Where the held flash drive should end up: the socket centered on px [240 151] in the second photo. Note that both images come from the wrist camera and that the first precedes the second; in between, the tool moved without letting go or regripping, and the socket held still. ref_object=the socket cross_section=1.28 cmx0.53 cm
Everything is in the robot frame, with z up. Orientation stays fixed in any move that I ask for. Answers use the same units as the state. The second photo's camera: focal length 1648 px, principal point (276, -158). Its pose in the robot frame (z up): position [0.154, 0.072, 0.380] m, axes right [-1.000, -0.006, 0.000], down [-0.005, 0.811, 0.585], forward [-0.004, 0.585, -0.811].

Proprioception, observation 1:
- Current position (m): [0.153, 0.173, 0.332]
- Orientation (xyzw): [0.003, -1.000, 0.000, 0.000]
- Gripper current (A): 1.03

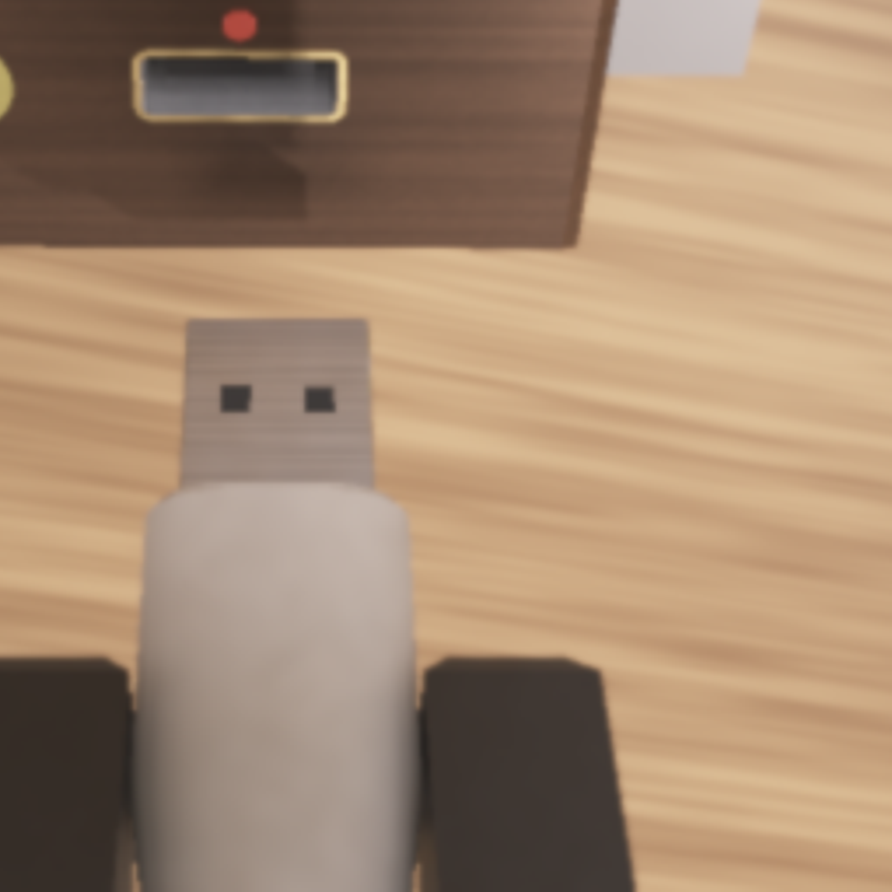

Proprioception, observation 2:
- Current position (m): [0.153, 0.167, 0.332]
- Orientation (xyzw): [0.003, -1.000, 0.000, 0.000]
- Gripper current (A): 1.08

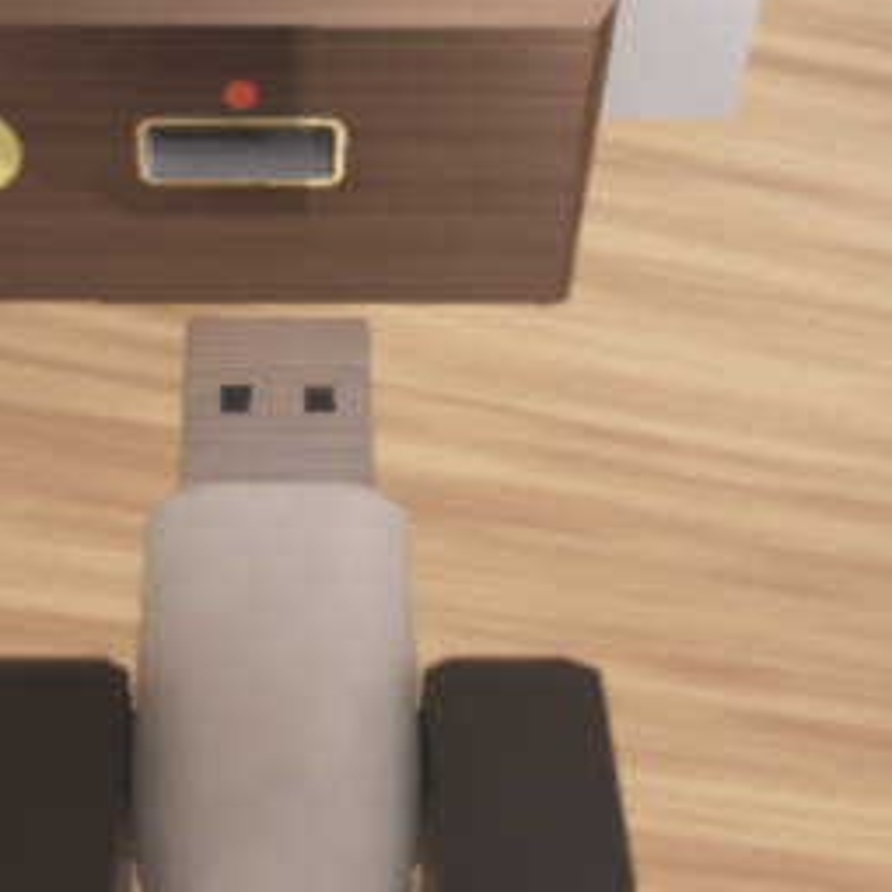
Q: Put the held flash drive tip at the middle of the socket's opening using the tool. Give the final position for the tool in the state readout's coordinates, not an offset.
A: [0.156, 0.158, 0.325]
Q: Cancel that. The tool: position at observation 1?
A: [0.153, 0.173, 0.332]
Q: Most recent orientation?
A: [0.003, -1.000, 0.000, 0.000]
